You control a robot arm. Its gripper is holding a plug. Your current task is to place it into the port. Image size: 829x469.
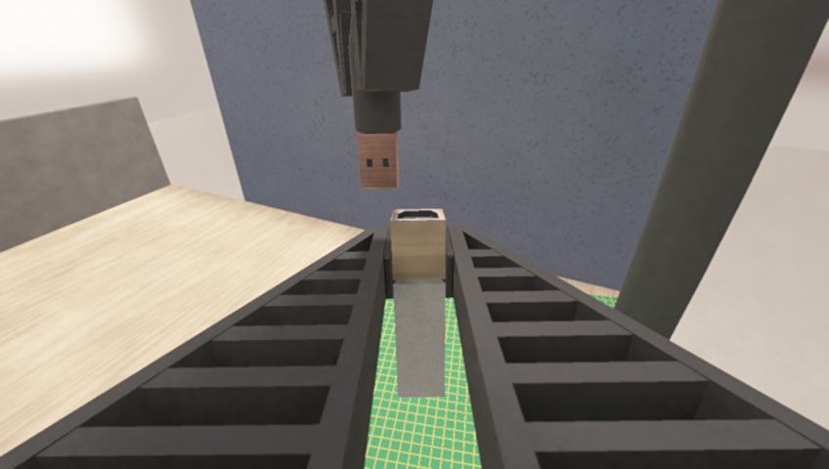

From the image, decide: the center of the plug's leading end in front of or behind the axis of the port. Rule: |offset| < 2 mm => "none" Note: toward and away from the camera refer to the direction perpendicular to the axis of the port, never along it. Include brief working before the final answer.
Tip at (381, 184), port at (417, 214)
Gap along the axis ≈ 5.8 mm
Pushed straight in, it lands at (382, 209)
Its miss has a component of 6.2 px away from the viewer
Scale that way ≈ 0.96 px/mm
Offset = 6.2 / 0.96 = 6.5 mm
Final answer: behind

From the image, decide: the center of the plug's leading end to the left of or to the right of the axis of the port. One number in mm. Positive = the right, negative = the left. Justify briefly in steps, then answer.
Tip at (381, 184), port at (417, 214)
Gap along the axis ≈ 5.8 mm
Pushed straight in, it lands at (382, 209)
Its miss has a component of 35.1 px to the left
Scale that way ≈ 4.43 px/mm
Offset = 35.1 / 4.43 = 7.9 mm
Final answer: -7.9

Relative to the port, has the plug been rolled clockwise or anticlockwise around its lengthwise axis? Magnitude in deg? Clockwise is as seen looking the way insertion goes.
clockwise, 3 degrees

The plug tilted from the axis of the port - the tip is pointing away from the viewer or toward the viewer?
away
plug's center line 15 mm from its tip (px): (377, 116)
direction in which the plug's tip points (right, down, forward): [0.02, 0.93, 0.37]
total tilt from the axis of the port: 6 degrees
